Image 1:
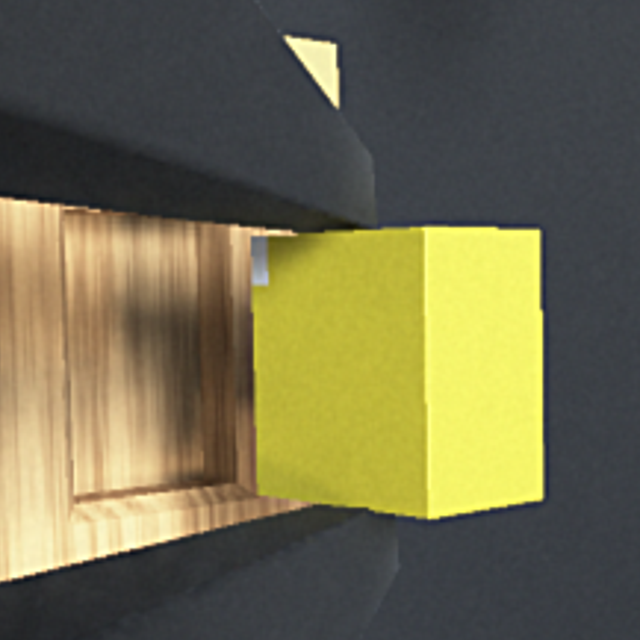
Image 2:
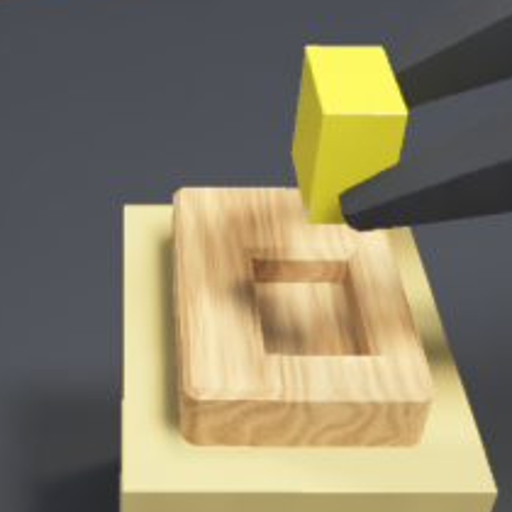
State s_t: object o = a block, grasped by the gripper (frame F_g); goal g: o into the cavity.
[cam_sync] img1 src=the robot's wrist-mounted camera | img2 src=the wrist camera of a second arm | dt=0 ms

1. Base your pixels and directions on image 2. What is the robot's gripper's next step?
It's lined up and straight, so guide it straight in.
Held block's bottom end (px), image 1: [312, 362]
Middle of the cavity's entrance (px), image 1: [165, 353]
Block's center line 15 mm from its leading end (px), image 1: [420, 367]
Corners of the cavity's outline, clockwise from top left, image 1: [73, 208], [239, 214], [247, 484], [84, 505]
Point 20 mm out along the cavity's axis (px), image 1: [279, 357]
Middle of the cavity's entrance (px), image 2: [309, 298]
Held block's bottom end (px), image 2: [336, 188]
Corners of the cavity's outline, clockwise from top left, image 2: [251, 252], [349, 253], [373, 349], [265, 348]
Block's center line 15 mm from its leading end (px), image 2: [347, 119]
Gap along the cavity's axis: 27.2 mm
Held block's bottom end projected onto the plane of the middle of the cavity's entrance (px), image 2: [318, 297]
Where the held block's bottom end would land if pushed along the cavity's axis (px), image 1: [151, 357]
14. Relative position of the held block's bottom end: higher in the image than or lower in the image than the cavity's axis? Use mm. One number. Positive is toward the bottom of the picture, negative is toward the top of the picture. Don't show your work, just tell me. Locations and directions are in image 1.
0.4
